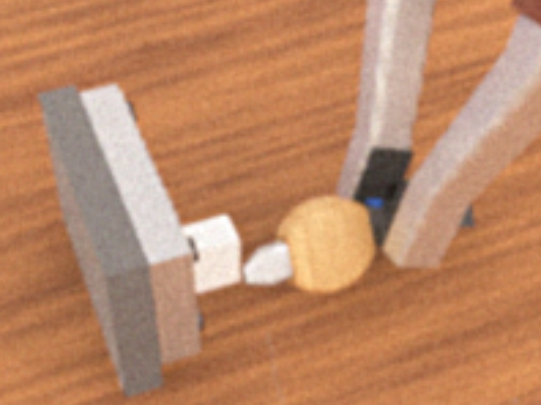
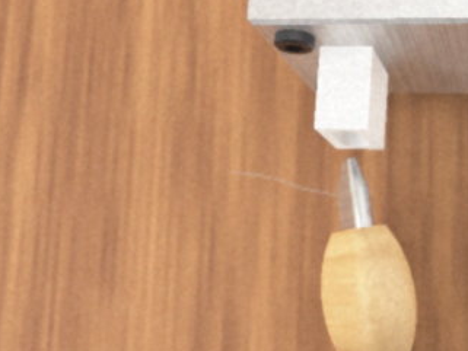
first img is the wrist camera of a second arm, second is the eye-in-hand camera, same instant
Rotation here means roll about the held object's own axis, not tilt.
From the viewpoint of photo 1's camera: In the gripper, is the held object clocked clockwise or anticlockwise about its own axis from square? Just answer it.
anticlockwise
